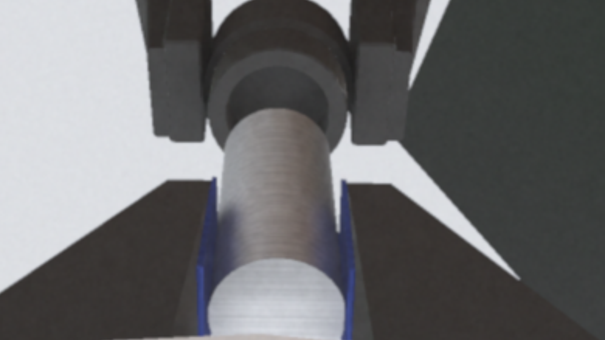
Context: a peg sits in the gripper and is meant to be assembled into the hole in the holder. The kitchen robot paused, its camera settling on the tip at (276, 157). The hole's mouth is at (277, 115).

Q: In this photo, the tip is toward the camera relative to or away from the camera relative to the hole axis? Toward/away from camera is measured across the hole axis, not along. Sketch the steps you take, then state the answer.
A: Tip at (276, 157), hole at (277, 115)
Gap along the axis ≈ 24.0 mm
Pushed straight in, it lands at (279, 98)
Its miss has a component of 16.8 px toward the camera
Scale that way ≈ 5.04 px/mm
Offset = 16.8 / 5.04 = 3.3 mm
Answer: Toward
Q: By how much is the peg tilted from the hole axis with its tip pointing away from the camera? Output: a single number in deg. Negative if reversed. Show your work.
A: Tip at (276, 157)
30 mm back along its center line: (276, 253)
If it were straight, that would be at (273, 254)
The difference has a component of 1.5 px toward the camera
At about 6.18 px/mm, that's 1.5 / 6.18 = 0.2 mm
Its tail end leans asin(0.2 / 30) = 0° that way
Answer: 0
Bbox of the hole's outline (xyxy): [225, 66, 329, 161]
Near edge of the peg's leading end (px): (278, 108)
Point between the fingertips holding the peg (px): (278, 230)
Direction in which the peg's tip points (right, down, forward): [0.02, -0.48, 0.88]
